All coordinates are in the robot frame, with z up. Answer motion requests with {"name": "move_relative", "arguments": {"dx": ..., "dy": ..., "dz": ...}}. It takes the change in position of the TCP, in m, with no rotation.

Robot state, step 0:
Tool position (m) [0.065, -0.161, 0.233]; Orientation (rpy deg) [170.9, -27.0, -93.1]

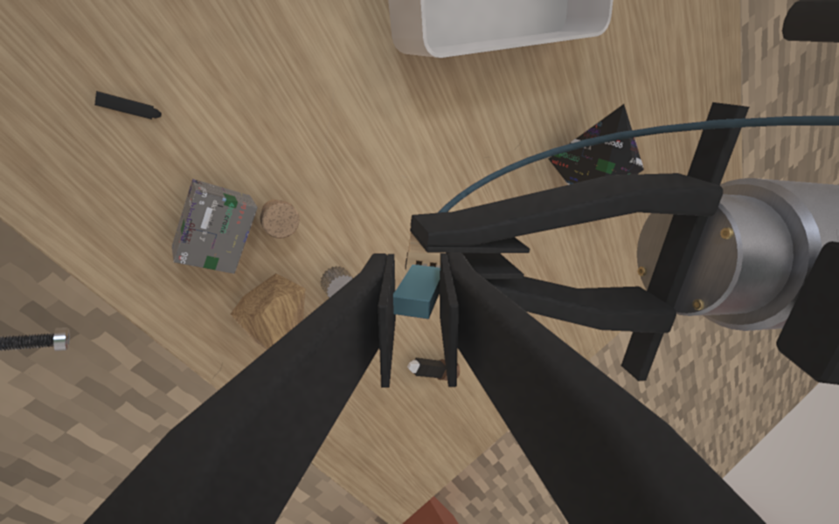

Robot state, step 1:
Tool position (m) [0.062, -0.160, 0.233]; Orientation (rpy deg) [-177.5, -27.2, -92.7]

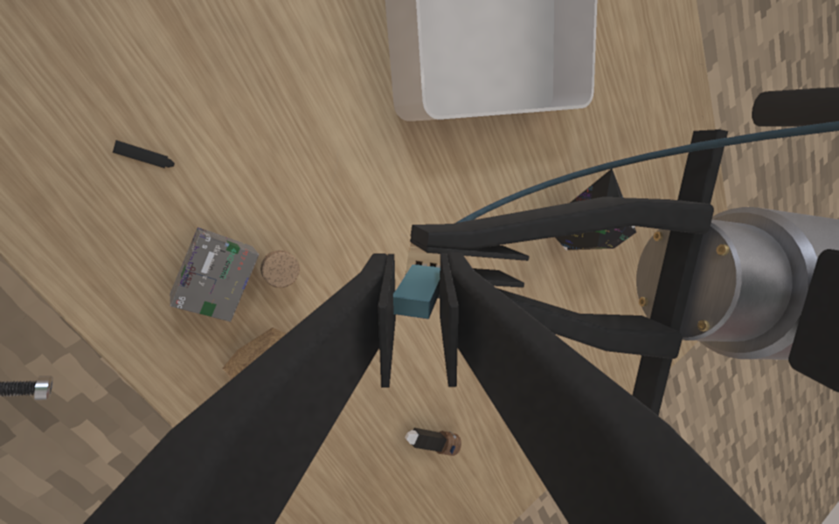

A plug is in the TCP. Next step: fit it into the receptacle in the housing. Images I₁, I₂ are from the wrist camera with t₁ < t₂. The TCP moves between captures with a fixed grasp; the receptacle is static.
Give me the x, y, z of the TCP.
[0.062, -0.160, 0.233]
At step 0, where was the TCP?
[0.065, -0.161, 0.233]
